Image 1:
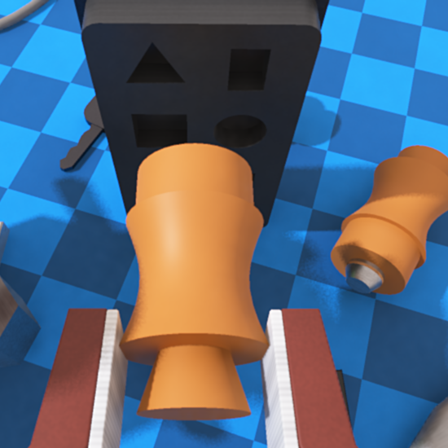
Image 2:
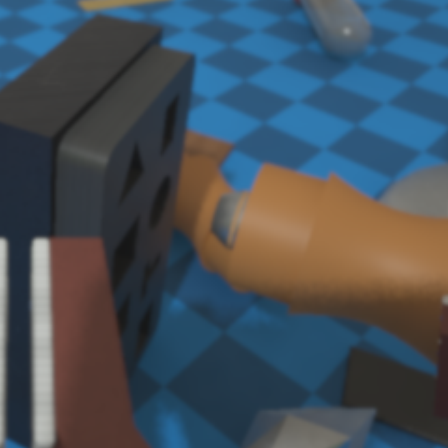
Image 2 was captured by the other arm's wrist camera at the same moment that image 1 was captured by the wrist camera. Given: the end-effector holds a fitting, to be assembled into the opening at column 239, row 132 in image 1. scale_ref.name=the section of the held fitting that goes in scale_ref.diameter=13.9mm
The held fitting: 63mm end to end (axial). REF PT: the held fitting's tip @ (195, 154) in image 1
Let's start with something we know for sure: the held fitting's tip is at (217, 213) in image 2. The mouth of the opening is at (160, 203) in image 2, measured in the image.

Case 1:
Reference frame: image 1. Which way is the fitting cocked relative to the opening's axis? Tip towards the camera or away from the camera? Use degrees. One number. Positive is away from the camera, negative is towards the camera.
0

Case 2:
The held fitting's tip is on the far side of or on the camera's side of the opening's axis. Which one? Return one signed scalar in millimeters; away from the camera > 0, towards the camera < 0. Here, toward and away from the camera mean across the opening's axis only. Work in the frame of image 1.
-14

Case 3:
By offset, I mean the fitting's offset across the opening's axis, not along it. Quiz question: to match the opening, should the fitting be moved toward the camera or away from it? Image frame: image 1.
Away from it

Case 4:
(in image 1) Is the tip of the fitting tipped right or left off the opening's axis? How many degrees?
0 degrees
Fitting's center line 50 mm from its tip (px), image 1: (194, 350)
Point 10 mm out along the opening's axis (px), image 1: (241, 160)
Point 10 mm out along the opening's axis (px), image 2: (196, 215)
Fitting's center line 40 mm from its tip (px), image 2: (409, 275)
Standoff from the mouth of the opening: 17 mm
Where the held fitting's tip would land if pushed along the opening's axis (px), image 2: (145, 190)
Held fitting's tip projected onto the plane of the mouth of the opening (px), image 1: (195, 101)
